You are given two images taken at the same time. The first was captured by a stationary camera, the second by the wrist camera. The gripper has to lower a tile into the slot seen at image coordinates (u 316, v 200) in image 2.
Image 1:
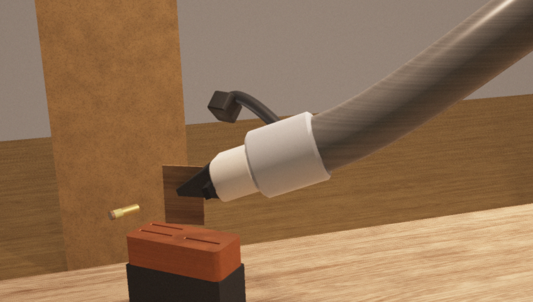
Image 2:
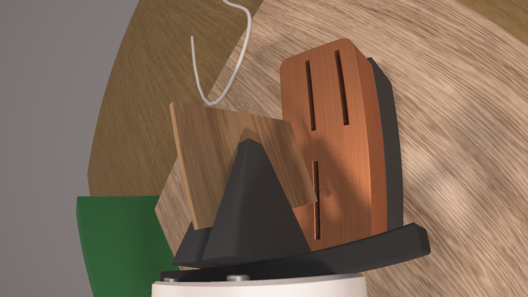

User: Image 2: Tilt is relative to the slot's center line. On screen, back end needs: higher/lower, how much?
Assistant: Higher, 2.3°
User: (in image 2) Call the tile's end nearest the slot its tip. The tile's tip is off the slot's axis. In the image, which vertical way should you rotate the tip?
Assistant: Down
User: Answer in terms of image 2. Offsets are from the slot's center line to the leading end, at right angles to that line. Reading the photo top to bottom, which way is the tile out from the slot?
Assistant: Toward the top
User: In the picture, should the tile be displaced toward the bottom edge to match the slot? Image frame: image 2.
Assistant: Yes
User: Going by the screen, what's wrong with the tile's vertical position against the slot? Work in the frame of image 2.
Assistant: It's high
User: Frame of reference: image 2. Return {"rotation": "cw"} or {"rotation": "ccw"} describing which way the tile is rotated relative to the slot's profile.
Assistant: {"rotation": "ccw"}
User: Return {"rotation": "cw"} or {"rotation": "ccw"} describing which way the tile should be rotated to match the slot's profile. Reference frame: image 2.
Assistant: {"rotation": "cw"}
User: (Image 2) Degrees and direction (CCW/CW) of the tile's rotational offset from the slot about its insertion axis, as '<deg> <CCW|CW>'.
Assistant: 18.1 CCW
